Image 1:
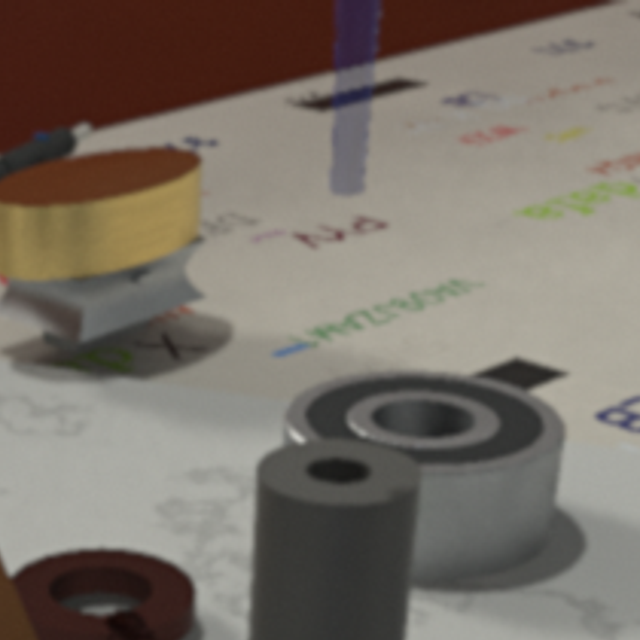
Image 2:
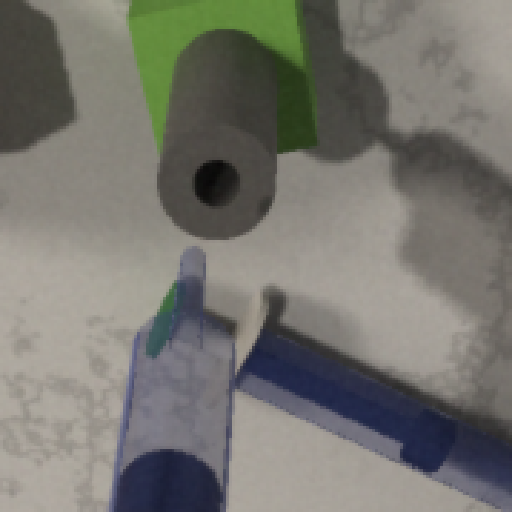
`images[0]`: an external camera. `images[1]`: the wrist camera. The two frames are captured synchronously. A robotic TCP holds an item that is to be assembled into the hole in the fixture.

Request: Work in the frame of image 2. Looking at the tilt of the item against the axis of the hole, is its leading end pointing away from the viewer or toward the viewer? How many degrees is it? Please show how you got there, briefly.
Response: Leading end at (194, 258)
50 mm back along its center line: (170, 482)
If it were straight, that would be at (173, 475)
The difference has a component of 7.3 px away from the viewer
At about 7.75 px/mm, that's 7.3 / 7.75 = 0.9 mm
Its tail end leans asin(0.9 / 50) = 1° that way, so its leading end points toward the viewer
Final answer: 1° toward
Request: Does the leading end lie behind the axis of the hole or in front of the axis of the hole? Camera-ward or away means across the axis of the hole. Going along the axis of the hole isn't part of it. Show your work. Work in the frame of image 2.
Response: Image 2: leading end at (194, 258), hole at (216, 183)
Image 1: leading end at (347, 191), hole at (338, 470)
Let g be the gap along the axis, d the offset away from image 2's camera, and s the offset to the right in image 2
s ≈ -2.2 mm
In image 2 it looks 9.2 mm out along the axis: 0.41 g + 0.91 d + 0.01 s = 9.2
In image 1 it looks 27.7 mm out along the axis: 0.92 g - 0.37 d - 0.12 s = 27.7
Solving: g = 28.7 mm, d = -2.8 mm
Final answer: in front
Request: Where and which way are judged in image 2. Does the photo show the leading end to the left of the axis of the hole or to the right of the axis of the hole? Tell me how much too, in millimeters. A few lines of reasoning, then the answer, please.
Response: Leading end at (194, 258), hole at (216, 183)
Gap along the axis ≈ 28.7 mm
Pushed straight in, it lands at (203, 164)
Its miss has a component of 15.3 px to the left
Scale that way ≈ 6.89 px/mm
Offset = 15.3 / 6.89 = 2.2 mm
Final answer: 2.2 mm left
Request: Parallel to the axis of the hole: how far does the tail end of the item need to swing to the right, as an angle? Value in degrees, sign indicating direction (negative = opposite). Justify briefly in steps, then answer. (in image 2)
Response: Leading end at (194, 258)
50 mm back along its center line: (170, 482)
If it were straight, that would be at (173, 475)
The difference has a component of 2.2 px to the left
At about 9.2 px/mm, that's 2.2 / 9.2 = 0.2 mm
Its tail end leans asin(0.2 / 50) = 0° that way
Final answer: 0
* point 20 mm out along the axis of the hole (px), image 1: (352, 287)
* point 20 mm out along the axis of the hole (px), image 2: (211, 248)
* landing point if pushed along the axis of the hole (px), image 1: (327, 458)
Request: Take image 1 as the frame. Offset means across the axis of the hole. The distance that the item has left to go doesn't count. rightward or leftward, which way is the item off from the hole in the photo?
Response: leftward
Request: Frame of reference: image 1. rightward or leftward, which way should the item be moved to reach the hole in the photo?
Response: rightward
